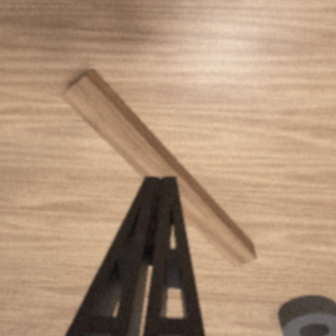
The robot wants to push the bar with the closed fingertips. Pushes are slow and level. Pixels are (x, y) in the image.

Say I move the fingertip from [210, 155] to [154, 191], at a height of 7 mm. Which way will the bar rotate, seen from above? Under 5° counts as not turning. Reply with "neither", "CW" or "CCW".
CCW
